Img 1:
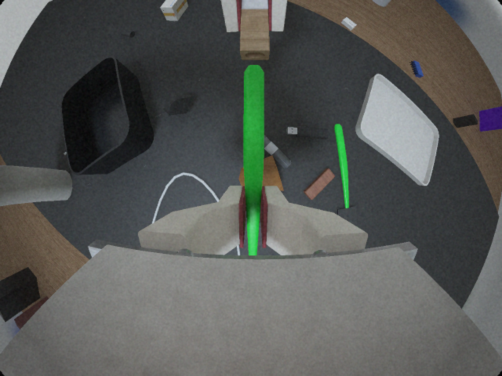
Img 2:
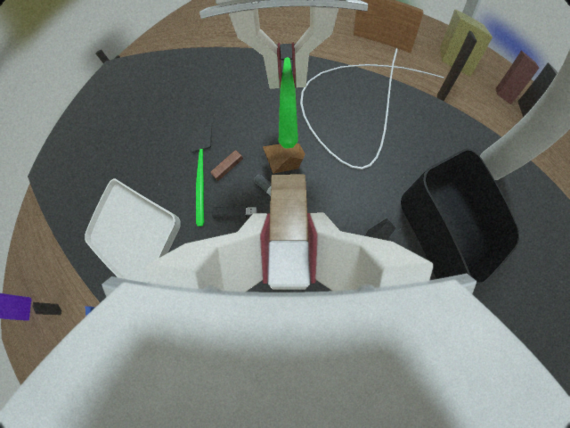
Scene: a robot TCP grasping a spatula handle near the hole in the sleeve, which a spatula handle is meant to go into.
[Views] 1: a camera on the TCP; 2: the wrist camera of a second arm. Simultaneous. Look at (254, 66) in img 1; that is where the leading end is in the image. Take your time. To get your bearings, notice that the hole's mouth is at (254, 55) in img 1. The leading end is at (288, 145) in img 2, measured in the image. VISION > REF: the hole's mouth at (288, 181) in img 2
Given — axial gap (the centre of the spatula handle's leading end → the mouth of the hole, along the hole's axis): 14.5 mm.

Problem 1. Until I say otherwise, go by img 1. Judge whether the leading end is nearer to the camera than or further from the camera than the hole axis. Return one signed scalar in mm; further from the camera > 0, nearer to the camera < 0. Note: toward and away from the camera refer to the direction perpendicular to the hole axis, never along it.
-13.7
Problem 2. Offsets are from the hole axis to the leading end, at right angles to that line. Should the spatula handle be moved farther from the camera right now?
Yes
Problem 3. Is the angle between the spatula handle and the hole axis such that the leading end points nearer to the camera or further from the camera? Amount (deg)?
0°
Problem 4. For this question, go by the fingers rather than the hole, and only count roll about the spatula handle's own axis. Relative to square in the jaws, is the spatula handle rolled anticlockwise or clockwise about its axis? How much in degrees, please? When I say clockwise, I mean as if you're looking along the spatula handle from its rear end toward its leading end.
0°
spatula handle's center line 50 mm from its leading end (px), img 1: (253, 154)
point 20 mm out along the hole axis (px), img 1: (254, 82)
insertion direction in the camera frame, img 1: [0.01, -0.98, -0.21]
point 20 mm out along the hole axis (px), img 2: (288, 154)
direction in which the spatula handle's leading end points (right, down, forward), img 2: [0.00, 0.91, -0.42]
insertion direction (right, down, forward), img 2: [0.00, 0.91, -0.42]
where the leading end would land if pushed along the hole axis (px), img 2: (288, 166)
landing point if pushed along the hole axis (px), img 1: (254, 45)
